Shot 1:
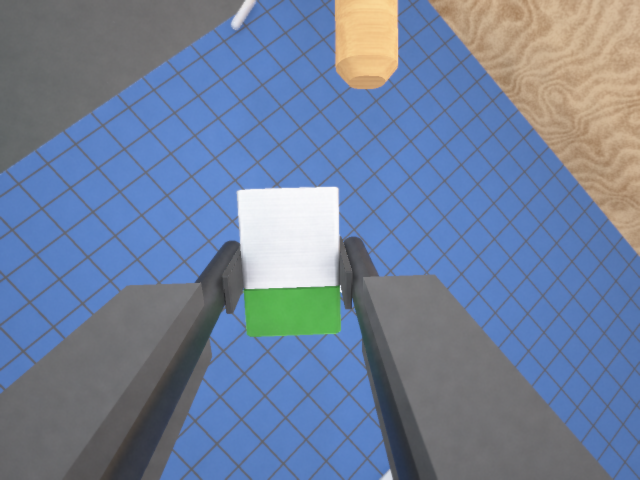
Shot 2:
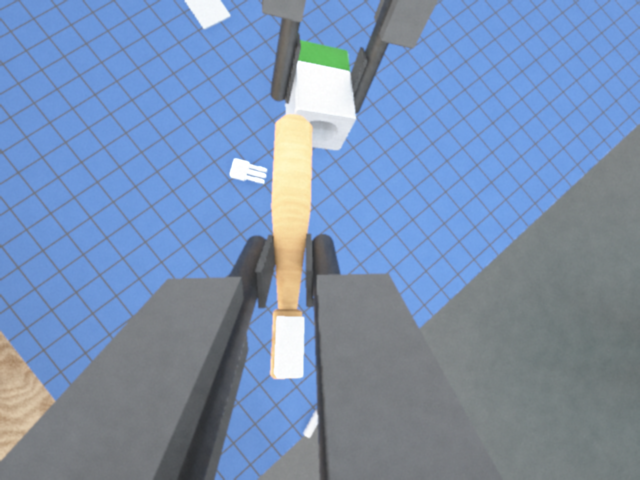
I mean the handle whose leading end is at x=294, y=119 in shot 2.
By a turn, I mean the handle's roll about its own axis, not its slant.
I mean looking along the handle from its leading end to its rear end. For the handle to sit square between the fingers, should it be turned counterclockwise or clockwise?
Clockwise
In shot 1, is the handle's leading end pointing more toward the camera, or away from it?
Toward
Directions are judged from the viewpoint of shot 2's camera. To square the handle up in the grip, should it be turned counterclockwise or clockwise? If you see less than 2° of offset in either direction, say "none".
Counterclockwise
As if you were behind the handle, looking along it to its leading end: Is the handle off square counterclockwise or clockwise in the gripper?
Clockwise
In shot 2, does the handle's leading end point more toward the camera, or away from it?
Away
